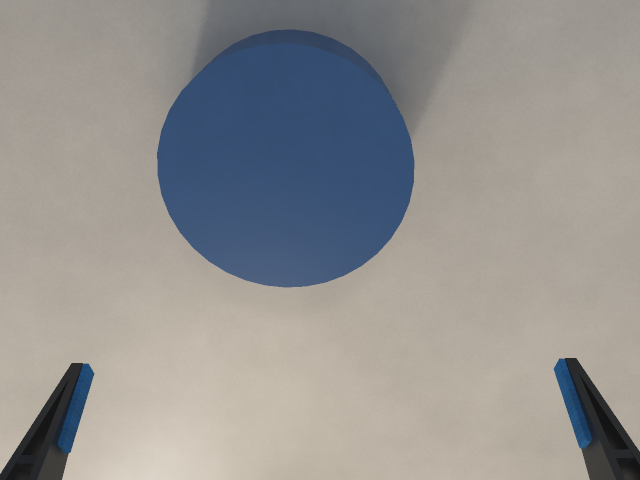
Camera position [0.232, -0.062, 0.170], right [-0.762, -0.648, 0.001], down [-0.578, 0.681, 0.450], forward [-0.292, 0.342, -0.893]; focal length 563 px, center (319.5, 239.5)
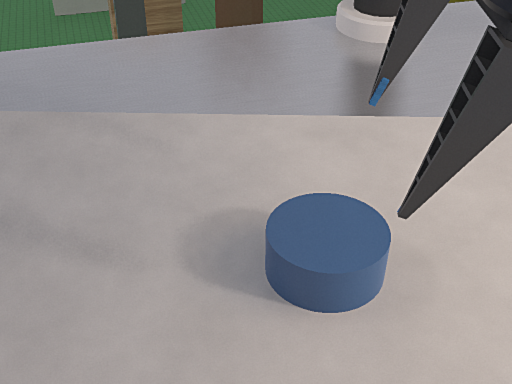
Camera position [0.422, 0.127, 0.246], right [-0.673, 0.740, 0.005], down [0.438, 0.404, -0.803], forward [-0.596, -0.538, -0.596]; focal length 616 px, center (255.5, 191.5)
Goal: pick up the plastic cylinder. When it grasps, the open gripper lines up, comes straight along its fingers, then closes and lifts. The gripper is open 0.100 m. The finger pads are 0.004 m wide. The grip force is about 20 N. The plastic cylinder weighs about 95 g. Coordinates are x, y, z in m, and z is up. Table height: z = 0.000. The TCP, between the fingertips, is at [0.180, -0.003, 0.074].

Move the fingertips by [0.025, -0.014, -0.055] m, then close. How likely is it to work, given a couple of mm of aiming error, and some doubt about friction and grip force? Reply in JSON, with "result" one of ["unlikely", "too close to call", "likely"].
{"result": "likely"}

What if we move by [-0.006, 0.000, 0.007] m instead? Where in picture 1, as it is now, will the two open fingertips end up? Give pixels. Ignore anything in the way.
[106, 405] and [587, 400]
